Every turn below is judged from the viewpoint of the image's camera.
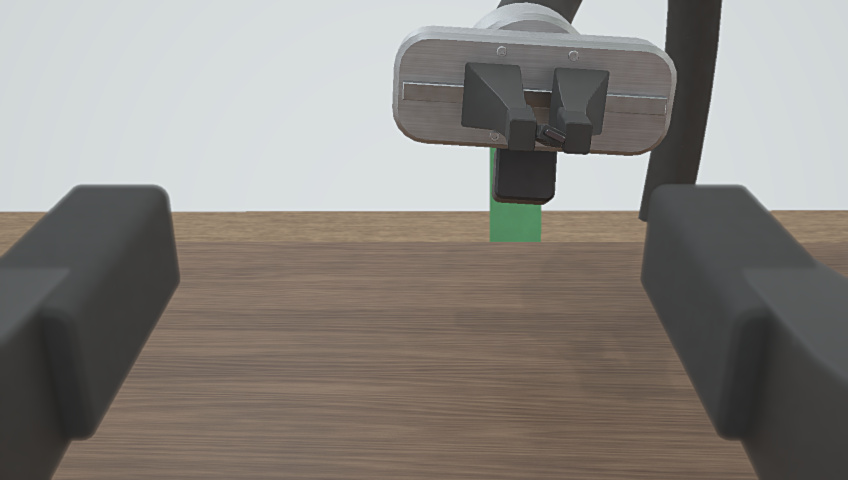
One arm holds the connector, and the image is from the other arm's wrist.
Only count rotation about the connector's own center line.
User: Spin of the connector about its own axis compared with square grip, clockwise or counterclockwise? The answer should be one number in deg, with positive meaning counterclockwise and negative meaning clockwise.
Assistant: -23
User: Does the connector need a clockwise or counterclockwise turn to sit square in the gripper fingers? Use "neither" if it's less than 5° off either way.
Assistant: counterclockwise
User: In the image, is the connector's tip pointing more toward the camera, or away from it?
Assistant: toward
